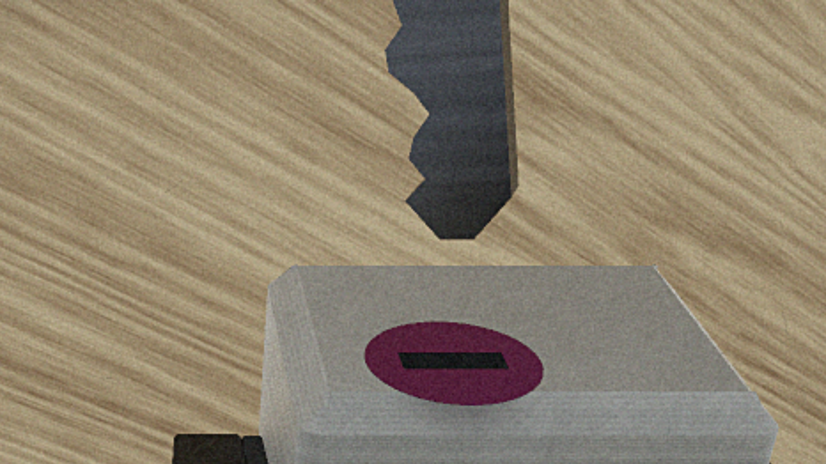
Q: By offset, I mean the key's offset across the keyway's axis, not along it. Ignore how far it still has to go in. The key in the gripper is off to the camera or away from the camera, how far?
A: To the camera, 5.7 mm.

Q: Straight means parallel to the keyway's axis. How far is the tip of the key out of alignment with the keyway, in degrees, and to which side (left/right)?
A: 11 degrees, right

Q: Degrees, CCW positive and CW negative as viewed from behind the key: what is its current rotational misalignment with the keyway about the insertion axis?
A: -25°

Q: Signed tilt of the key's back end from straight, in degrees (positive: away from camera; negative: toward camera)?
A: +2°

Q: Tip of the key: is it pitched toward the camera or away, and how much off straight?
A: Toward, 2°

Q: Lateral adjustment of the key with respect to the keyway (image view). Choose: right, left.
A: Right
